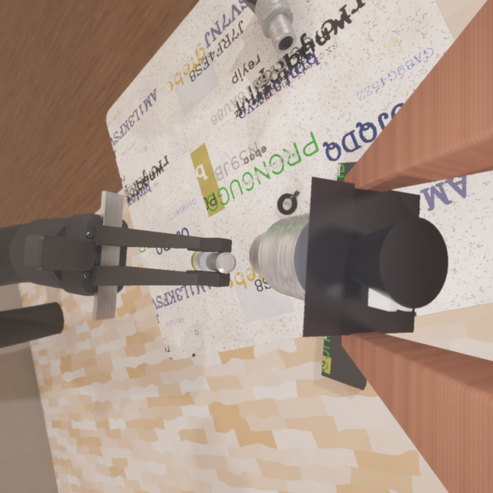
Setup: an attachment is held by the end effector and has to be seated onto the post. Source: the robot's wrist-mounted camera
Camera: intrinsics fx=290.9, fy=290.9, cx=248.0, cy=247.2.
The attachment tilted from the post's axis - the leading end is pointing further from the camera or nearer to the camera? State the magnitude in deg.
Further, 1 degree
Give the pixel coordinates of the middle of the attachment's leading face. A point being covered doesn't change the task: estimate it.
(271,255)
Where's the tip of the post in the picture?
(227,262)
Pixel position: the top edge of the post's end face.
(227,255)
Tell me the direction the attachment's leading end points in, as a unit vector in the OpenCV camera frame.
[-0.34, 0.00, 0.94]
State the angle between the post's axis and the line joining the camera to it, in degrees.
17 degrees
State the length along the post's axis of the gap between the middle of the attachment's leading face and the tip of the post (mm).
66 mm
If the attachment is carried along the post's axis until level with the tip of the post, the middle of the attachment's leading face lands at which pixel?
(227,254)
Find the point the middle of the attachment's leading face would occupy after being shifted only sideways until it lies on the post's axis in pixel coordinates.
(270,266)
